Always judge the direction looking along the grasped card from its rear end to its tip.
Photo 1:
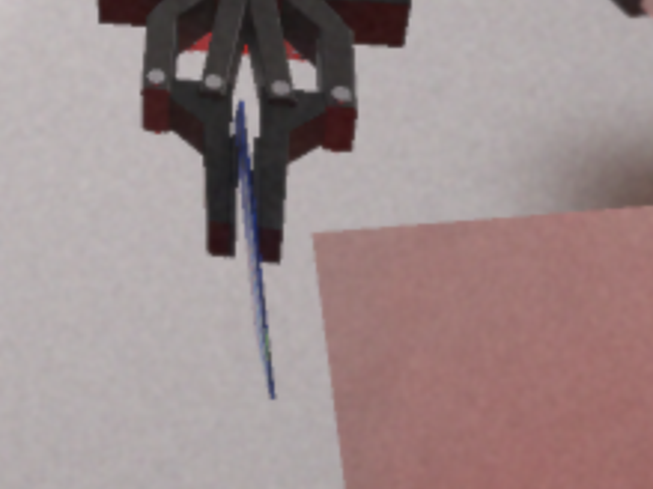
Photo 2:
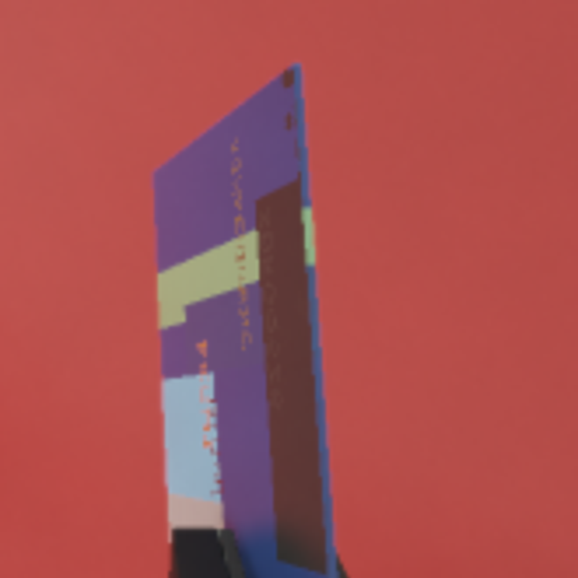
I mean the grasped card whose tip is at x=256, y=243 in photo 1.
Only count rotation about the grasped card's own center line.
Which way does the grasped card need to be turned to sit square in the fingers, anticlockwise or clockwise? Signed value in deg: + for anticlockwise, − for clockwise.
8
